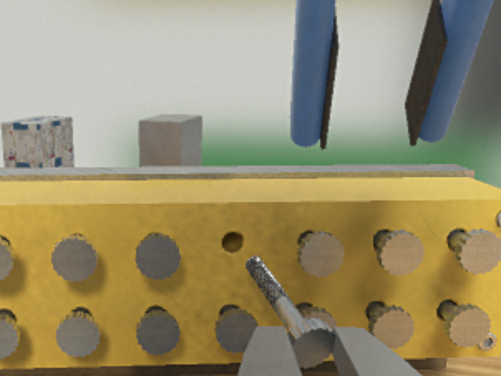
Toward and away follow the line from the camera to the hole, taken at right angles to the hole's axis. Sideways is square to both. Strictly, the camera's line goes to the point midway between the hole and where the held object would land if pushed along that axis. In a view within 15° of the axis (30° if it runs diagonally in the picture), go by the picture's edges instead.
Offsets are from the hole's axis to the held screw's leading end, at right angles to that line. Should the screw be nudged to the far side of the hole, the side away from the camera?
No

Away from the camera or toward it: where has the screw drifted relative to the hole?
Away from it

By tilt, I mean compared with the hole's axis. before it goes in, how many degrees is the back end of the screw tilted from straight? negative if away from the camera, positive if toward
-20°

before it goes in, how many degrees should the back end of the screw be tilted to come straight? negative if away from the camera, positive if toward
+20°

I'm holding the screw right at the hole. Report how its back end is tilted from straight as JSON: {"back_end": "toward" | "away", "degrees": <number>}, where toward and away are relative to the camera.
{"back_end": "away", "degrees": 20}

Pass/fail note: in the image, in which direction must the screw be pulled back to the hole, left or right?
Left

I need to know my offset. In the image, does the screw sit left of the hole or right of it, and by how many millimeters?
Right of it, 2.1 mm

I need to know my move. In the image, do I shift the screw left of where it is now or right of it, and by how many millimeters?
Left of it, 2.1 mm

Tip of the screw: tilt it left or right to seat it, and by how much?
Right by 3°
